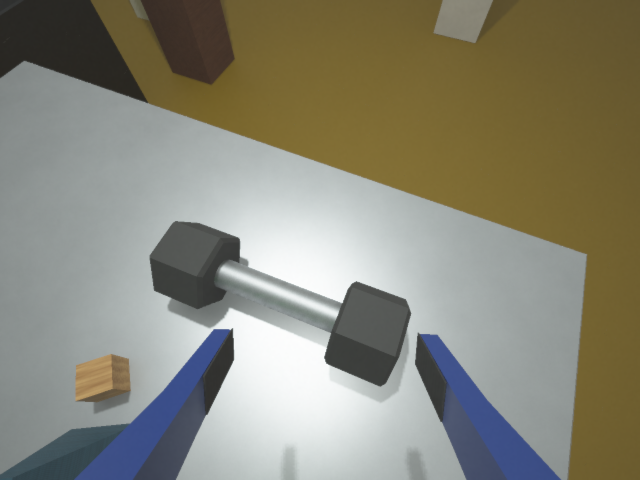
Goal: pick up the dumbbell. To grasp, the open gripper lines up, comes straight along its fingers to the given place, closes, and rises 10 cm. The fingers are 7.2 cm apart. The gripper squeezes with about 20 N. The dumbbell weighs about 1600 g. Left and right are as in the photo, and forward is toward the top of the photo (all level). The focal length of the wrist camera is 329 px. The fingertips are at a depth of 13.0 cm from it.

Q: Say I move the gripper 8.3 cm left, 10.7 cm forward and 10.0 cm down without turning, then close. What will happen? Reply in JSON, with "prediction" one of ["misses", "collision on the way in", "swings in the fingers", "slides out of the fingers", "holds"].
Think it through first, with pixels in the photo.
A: Open fingertips: [177, 232] and [265, 233]
Their height above the table: 4.3 cm
Way in: a finger hits the dumbbell at [162, 247].
Answer: {"prediction": "collision on the way in"}

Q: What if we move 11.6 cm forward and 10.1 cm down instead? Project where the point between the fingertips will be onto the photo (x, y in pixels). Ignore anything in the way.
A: [323, 223]

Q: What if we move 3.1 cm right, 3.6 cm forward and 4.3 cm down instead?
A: [379, 293]

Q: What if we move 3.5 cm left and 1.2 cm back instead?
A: [231, 379]

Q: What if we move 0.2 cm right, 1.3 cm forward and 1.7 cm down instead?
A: [328, 322]

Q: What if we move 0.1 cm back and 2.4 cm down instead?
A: [324, 358]

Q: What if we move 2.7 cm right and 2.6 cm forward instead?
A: [386, 283]

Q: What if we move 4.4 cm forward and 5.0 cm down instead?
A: [323, 284]

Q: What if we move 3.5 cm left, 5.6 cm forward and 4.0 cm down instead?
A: [263, 259]
